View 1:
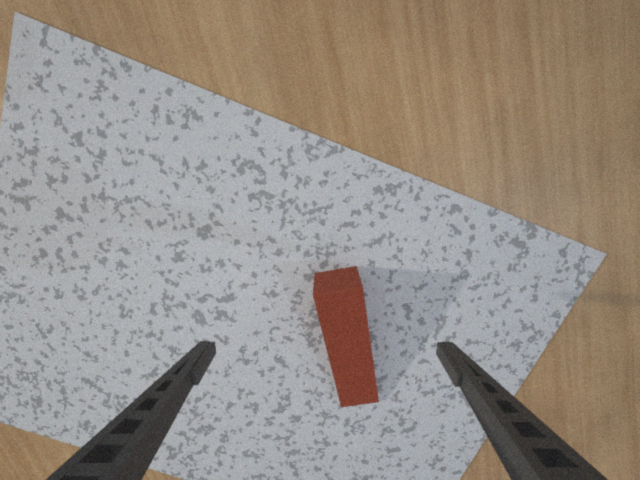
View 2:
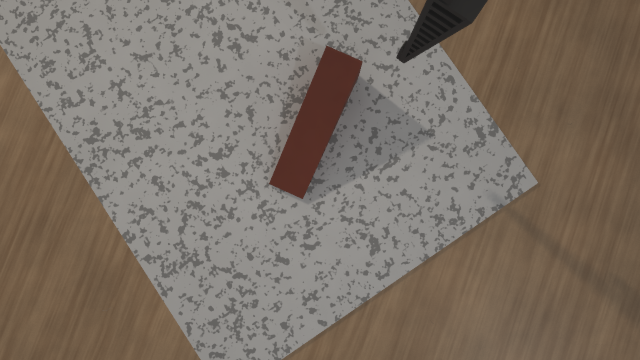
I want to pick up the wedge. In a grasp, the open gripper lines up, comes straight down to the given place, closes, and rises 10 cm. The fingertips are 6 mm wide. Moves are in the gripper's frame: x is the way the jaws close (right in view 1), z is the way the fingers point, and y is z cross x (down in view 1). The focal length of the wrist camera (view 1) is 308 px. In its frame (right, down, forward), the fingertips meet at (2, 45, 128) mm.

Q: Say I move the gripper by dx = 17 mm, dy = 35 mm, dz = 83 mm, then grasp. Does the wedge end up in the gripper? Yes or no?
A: Yes
